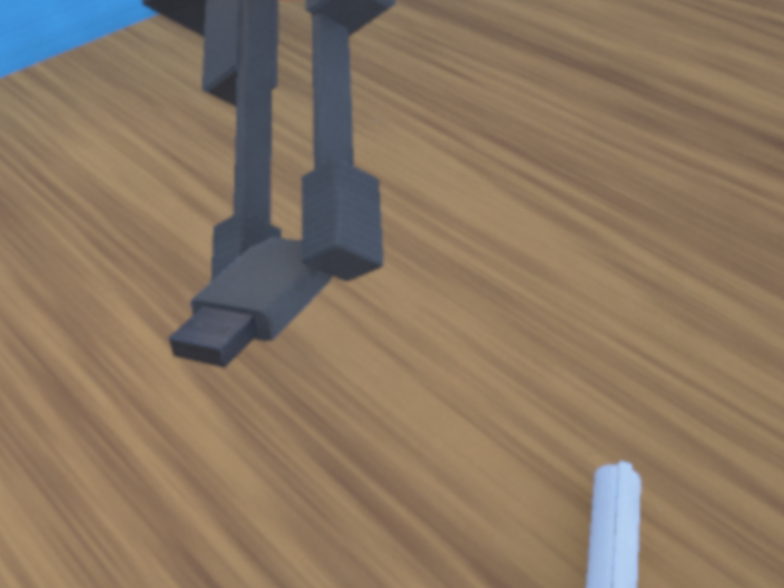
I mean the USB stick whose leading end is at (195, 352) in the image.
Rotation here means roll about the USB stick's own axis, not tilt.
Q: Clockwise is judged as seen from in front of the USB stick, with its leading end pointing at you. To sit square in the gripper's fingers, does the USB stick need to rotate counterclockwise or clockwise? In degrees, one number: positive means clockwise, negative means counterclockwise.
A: -29
